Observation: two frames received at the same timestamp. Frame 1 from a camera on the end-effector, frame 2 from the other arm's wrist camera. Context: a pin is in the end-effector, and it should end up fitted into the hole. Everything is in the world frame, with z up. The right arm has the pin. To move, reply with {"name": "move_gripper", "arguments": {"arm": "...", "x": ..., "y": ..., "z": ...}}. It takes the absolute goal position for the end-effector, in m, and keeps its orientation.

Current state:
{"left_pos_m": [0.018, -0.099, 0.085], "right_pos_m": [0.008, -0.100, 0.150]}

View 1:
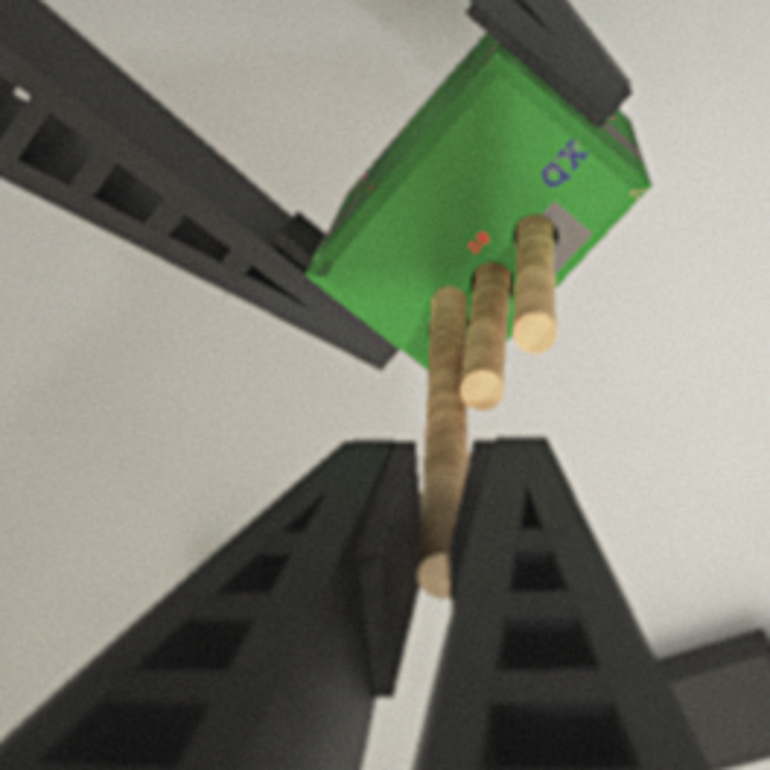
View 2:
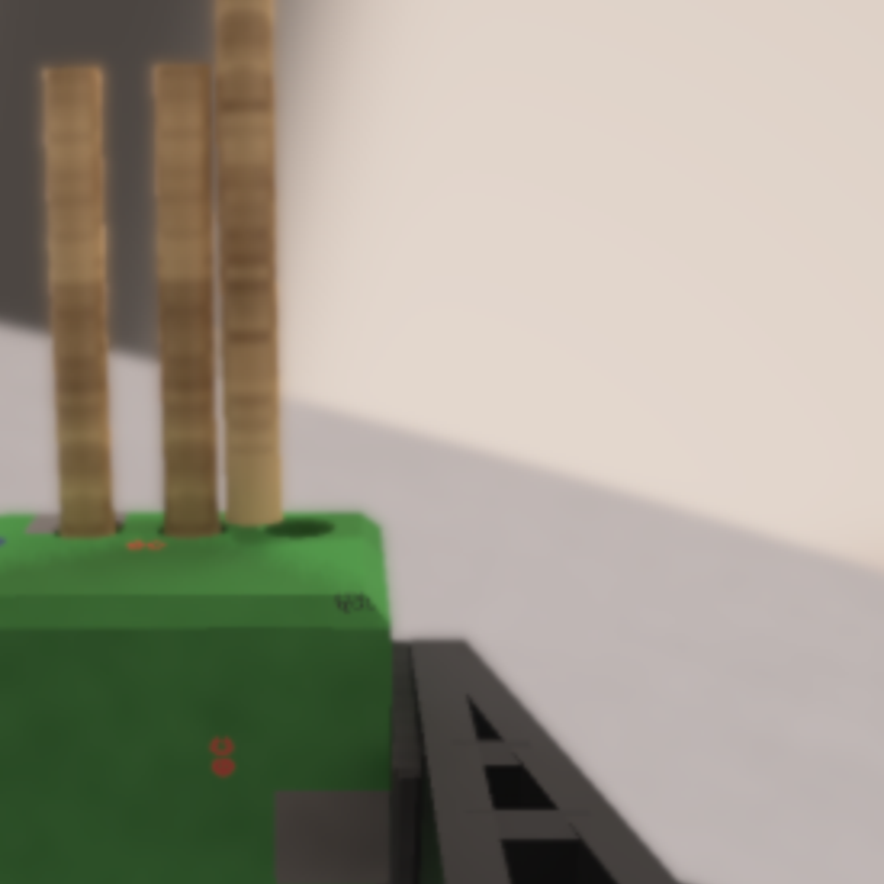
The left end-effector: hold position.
{"name": "move_gripper", "arguments": {"arm": "left", "x": 0.018, "y": -0.099, "z": 0.085}}
